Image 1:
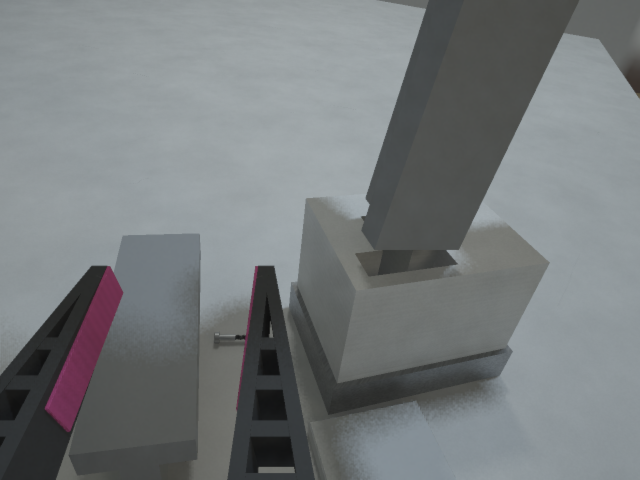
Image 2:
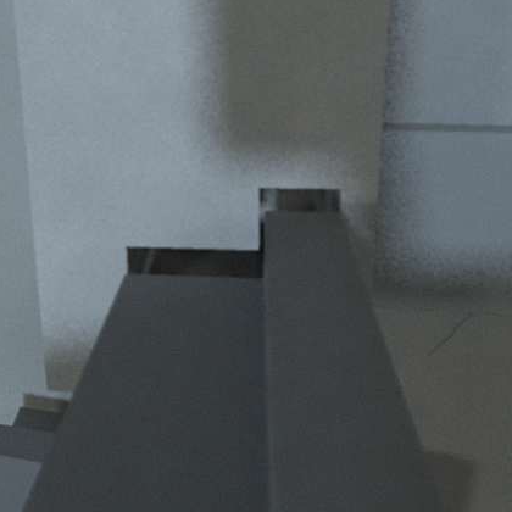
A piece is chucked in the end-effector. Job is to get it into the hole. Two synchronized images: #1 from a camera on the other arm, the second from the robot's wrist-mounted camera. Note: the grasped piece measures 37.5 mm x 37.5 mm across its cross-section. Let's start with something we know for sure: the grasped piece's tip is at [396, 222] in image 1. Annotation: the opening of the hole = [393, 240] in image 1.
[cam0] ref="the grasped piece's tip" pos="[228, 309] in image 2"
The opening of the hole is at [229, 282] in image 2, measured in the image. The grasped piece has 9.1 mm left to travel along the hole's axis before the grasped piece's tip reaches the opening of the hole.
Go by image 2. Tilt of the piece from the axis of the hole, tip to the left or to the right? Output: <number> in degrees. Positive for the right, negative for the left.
1

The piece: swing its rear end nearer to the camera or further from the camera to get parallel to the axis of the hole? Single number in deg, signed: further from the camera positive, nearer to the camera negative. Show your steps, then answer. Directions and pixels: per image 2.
If it were straight, the piece would be seen about 30° from end-on
It's seen about 23° from end-on
Its rear end leans 30 - 23 = 7° nearer to the camera, so its tip points further from the camera
Final answer: 7
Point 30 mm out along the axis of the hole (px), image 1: [409, 176]
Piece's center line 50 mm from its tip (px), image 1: [442, 101]
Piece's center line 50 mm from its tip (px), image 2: [216, 467]
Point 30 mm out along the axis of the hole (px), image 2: [226, 373]
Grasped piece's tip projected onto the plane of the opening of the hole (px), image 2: [229, 285]
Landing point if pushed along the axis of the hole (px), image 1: [392, 240]

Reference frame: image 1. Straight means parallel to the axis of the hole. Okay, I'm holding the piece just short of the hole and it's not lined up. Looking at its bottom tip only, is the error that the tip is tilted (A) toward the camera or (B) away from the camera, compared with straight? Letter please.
A

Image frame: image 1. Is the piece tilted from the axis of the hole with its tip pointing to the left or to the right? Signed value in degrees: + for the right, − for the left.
-6
